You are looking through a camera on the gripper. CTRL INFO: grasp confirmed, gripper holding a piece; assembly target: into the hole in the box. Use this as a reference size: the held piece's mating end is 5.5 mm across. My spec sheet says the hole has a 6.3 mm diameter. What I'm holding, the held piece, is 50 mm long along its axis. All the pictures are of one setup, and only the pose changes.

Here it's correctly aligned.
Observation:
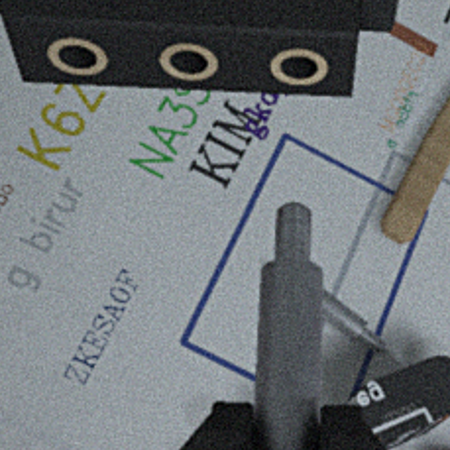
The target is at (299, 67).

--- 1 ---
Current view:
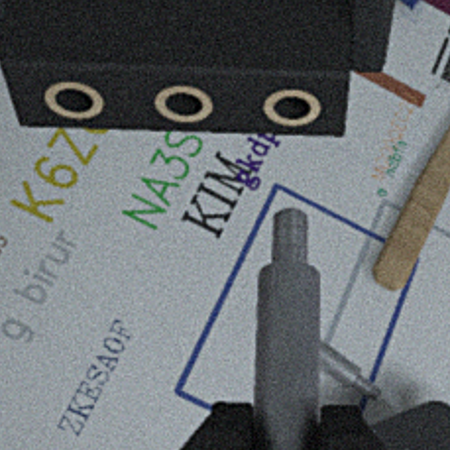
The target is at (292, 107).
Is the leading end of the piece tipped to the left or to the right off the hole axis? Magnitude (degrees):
0.0 deg
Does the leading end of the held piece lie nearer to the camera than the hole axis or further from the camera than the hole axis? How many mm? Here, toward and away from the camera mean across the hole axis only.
2.4 mm nearer
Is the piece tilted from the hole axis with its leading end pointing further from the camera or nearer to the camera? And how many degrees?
0.0 deg

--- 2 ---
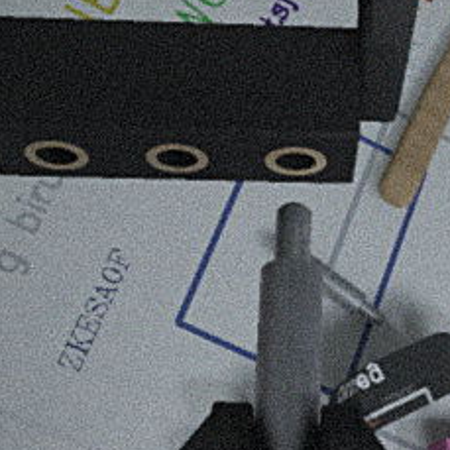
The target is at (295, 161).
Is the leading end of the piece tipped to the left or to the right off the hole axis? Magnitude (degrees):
1.1 deg right
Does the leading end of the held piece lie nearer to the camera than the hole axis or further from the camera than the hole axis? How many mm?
3.6 mm further
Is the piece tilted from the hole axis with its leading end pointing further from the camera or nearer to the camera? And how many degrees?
6.4 deg further

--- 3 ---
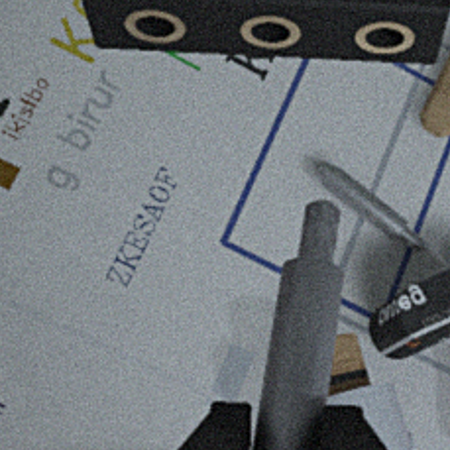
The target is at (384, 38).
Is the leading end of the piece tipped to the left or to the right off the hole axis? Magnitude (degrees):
6.2 deg right
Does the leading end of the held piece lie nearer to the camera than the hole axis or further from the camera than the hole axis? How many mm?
2.2 mm further
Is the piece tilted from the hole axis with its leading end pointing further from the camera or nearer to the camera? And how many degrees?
6.0 deg further

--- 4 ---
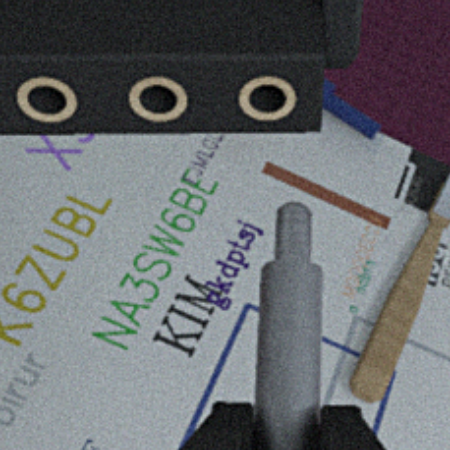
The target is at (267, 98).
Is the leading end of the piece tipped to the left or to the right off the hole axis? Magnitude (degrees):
4.5 deg right
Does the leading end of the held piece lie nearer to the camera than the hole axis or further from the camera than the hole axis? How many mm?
1.3 mm further
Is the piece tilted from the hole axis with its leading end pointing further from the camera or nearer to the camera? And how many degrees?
13.4 deg nearer

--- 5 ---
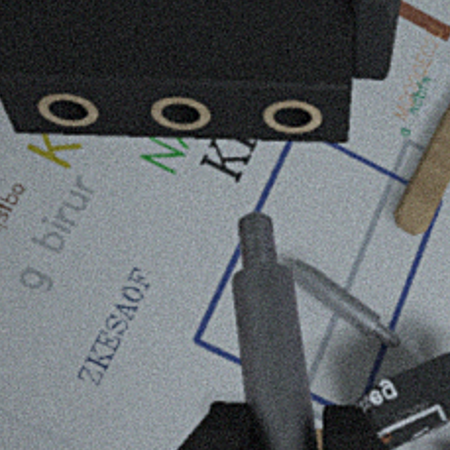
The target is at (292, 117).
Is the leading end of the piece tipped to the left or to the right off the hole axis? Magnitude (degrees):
8.8 deg left
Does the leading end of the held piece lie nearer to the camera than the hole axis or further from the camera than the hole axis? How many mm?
1.4 mm further
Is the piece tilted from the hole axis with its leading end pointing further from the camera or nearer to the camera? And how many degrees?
7.4 deg further

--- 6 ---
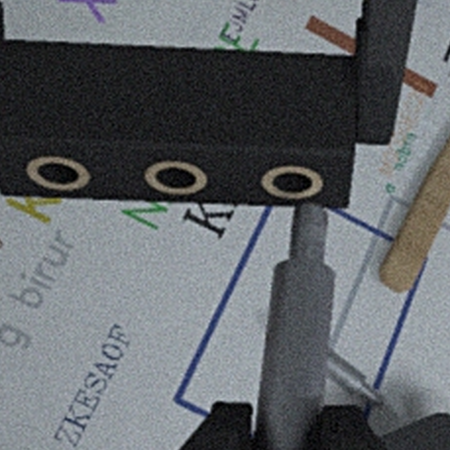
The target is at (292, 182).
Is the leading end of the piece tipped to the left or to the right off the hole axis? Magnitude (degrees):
4.1 deg right
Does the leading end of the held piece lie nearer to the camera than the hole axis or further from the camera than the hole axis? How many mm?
0.0 mm
